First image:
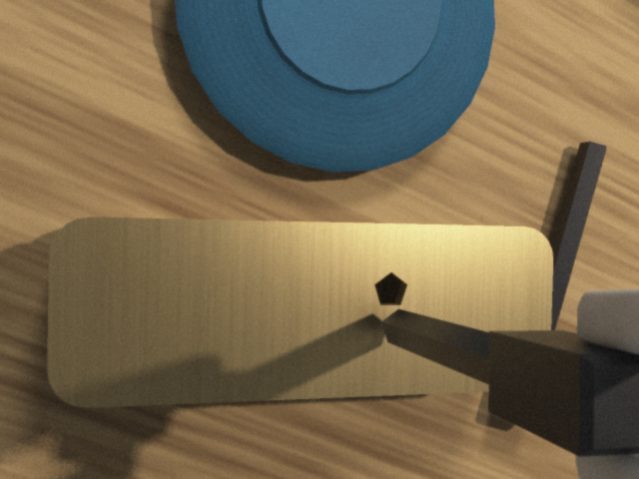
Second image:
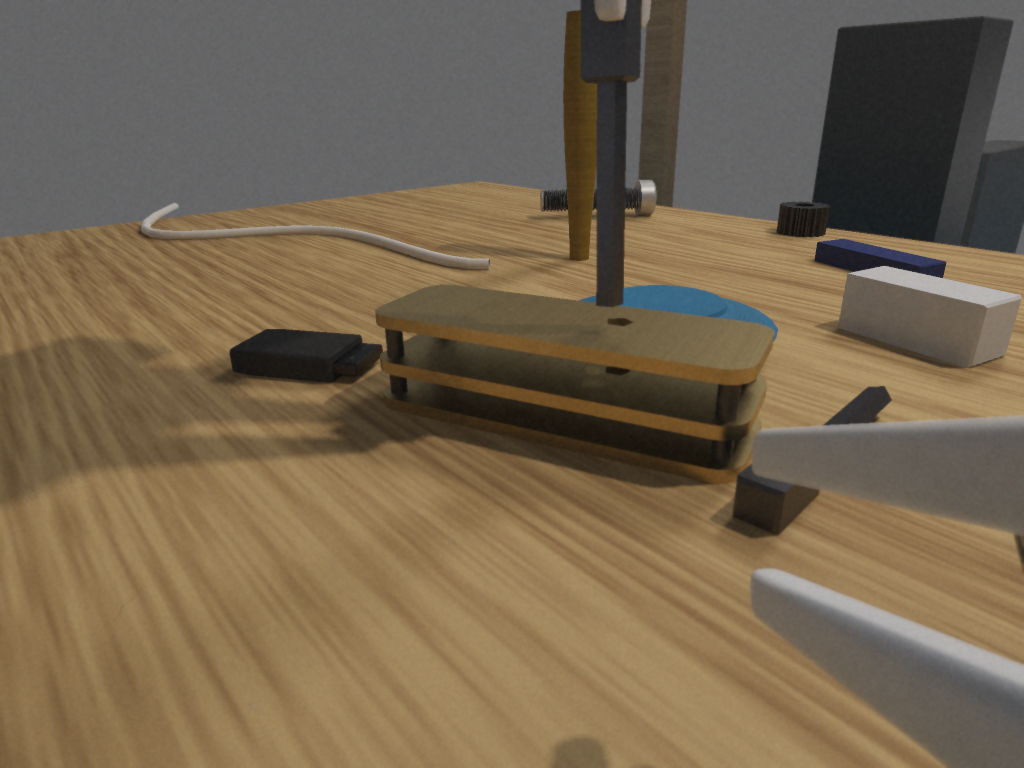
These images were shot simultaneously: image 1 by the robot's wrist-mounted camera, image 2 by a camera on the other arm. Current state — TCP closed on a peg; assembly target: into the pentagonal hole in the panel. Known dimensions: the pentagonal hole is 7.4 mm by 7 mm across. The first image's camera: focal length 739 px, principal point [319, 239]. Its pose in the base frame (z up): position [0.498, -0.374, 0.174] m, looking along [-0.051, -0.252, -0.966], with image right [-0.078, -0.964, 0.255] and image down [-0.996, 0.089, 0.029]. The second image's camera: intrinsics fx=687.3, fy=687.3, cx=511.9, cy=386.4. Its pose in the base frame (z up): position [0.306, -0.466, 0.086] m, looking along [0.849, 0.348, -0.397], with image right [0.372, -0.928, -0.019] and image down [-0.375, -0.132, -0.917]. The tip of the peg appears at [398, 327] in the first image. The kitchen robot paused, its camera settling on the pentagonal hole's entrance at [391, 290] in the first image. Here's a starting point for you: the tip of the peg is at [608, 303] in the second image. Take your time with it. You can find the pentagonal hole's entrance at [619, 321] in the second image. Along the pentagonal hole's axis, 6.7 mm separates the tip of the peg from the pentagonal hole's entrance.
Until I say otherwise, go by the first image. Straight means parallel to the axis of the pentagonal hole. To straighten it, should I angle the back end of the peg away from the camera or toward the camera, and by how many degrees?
Away from the camera, 3 degrees
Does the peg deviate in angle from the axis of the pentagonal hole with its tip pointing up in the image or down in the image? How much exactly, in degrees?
Down, 1 degree
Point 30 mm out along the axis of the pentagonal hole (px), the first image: [452, 307]
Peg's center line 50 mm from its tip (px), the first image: [516, 367]
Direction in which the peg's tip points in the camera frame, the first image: [-0.21, 0.01, 0.98]
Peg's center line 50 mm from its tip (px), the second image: [610, 90]
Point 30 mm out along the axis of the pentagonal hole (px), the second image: [624, 206]
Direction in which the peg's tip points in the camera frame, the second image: [0.04, 0.94, 0.35]
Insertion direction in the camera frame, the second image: [0.02, 0.92, 0.40]
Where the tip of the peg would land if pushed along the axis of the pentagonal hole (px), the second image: [607, 328]
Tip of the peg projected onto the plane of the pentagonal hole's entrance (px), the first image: [386, 322]
